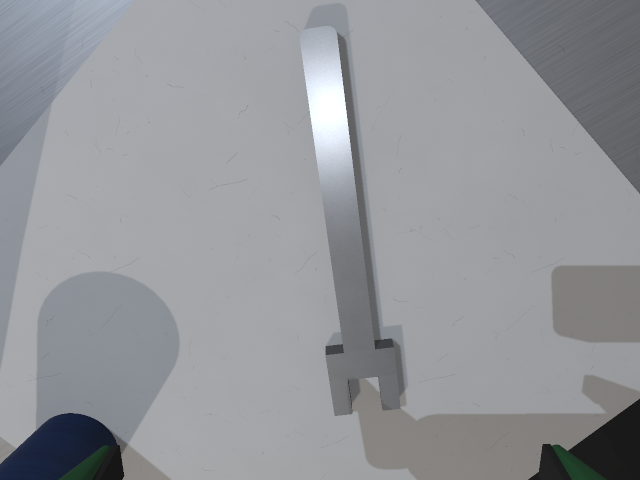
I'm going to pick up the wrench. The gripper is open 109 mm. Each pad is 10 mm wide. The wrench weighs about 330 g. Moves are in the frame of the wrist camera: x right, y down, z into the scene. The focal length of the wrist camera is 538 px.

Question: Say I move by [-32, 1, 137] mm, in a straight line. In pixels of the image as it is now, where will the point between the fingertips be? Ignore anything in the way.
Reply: [263, 353]

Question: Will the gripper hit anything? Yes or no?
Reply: No
